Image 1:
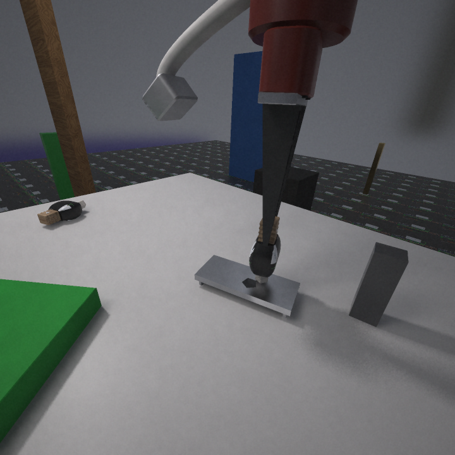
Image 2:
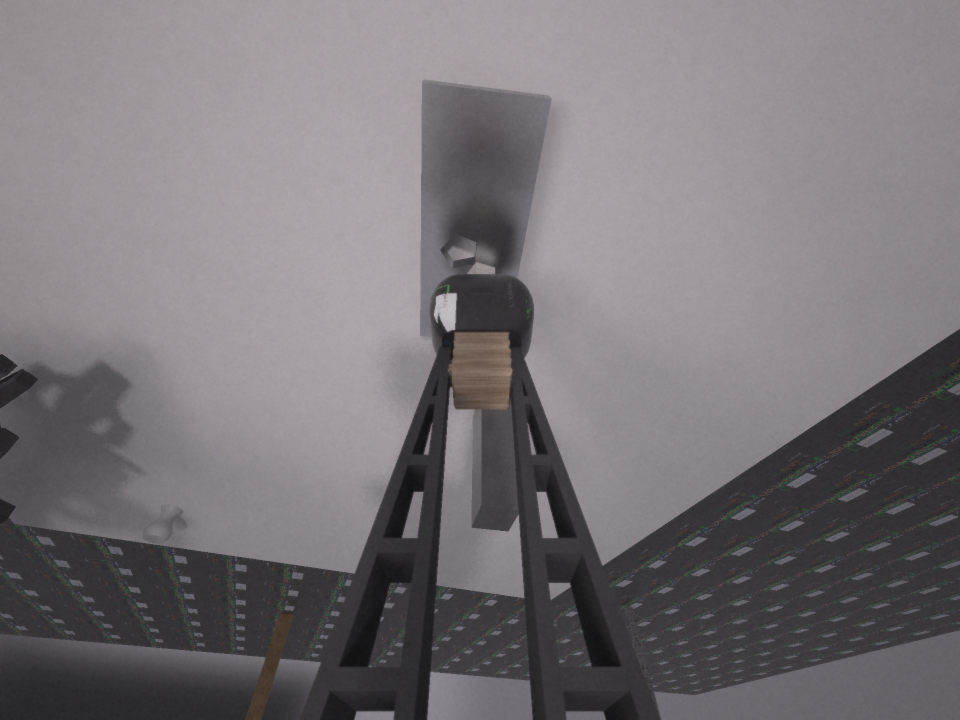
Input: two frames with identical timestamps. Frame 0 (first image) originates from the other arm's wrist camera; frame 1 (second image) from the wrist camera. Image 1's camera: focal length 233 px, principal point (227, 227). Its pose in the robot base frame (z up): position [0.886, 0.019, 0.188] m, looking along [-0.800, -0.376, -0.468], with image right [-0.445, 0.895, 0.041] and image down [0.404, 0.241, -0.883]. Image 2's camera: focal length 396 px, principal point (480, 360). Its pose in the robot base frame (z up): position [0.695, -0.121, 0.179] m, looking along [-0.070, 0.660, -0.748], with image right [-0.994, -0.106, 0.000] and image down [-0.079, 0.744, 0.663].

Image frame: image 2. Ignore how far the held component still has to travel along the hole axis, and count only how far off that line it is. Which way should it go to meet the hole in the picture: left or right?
Left
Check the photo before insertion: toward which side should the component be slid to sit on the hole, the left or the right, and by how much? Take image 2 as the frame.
The left, 10.1 mm
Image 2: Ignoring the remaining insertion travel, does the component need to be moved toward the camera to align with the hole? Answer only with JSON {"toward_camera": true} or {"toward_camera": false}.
{"toward_camera": true}
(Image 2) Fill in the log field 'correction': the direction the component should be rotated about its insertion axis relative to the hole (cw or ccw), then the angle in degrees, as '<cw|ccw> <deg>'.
cw 6
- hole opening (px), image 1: (249, 283)
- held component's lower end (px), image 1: (261, 279)
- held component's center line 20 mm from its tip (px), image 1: (263, 264)
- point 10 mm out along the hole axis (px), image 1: (250, 275)
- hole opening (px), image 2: (459, 252)
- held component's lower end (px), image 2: (481, 275)
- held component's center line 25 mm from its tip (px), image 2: (481, 305)
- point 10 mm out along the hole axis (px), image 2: (459, 262)
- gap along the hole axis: 1.2 mm
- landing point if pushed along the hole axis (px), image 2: (481, 274)
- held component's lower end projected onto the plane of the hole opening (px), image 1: (261, 280)
